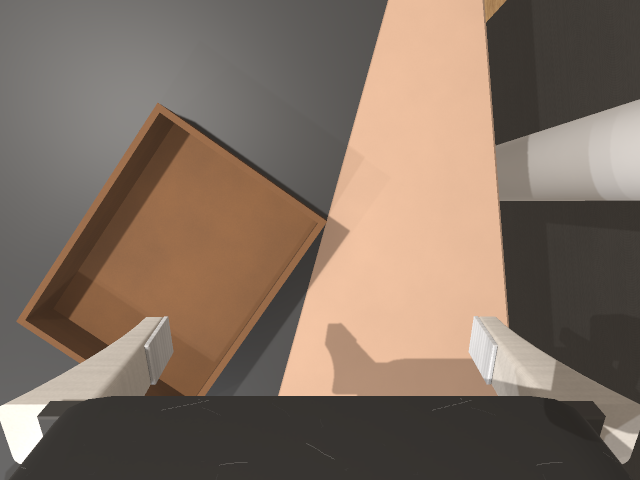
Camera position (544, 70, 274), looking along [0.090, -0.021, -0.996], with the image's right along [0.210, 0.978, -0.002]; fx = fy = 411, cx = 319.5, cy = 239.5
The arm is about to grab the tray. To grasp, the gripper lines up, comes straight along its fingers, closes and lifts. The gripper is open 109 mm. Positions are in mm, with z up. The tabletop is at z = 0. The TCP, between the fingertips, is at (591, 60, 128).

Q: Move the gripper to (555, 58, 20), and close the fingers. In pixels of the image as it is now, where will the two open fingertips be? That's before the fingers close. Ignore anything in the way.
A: (216, 224) and (393, 224)

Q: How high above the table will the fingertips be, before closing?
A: 20 mm

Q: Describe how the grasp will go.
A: It's held firmly, and lifts cleanly.

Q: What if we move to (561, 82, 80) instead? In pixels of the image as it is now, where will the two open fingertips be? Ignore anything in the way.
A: (237, 231) and (468, 230)

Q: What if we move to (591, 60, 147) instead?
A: (149, 353) and (492, 353)

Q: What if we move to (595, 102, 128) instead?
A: (285, 322) and (585, 322)
